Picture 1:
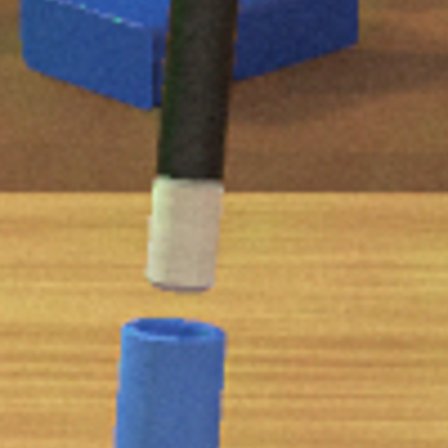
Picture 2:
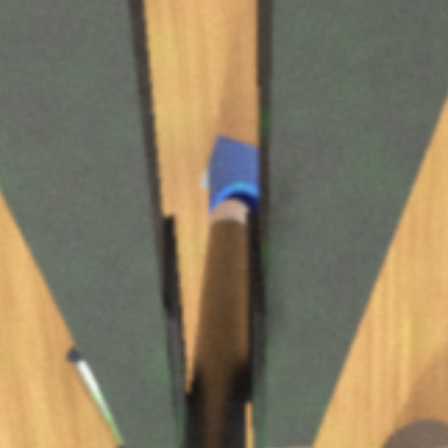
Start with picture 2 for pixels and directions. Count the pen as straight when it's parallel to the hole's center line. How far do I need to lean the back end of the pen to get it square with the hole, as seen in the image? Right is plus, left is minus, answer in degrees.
3°

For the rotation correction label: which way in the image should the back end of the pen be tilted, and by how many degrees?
Right, 3°

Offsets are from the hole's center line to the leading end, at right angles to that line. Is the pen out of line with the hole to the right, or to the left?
left

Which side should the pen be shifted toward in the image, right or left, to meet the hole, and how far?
Right, 2 mm

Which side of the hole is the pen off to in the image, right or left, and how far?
Left, 2 mm
